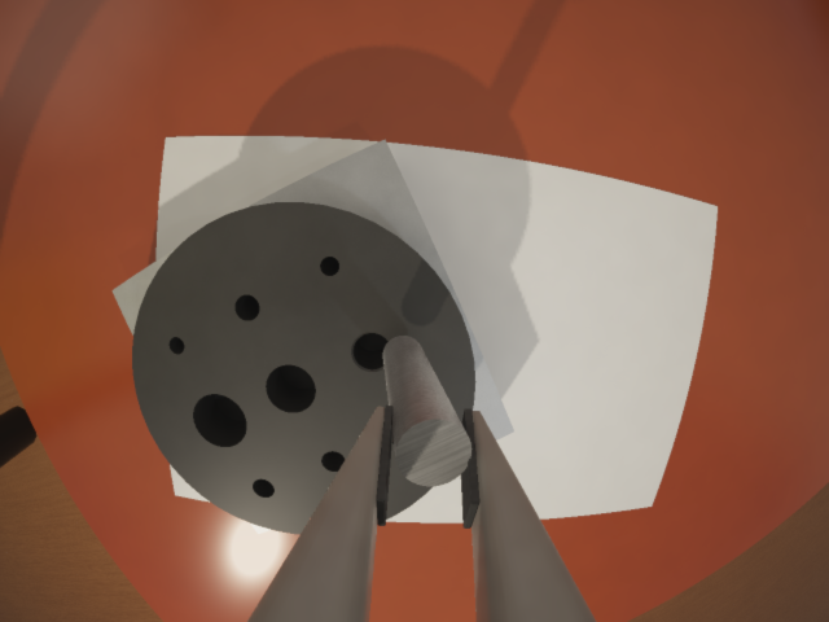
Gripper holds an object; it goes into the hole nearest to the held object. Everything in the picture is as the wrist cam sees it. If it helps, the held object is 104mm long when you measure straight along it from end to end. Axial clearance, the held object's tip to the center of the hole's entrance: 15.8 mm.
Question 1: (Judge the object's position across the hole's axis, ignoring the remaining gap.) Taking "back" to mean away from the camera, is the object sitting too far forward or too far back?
too far forward
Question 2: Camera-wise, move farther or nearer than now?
Farther
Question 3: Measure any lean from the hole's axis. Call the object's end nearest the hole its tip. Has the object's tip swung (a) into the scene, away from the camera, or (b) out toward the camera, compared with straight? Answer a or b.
a
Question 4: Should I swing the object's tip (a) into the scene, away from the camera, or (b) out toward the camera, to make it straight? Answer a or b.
b
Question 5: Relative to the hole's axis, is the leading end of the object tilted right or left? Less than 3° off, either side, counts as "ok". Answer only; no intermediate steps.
ok
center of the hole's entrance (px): [372, 352]
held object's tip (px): [402, 355]
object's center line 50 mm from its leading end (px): [413, 387]
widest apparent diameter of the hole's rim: 38 px
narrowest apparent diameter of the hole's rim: 37 px
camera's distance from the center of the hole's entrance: 22.4 cm
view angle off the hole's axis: 16°
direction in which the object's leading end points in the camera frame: [-0.10, -0.14, 0.98]
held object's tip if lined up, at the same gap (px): [371, 361]
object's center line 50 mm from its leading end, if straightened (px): [410, 392]
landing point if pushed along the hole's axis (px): [401, 346]
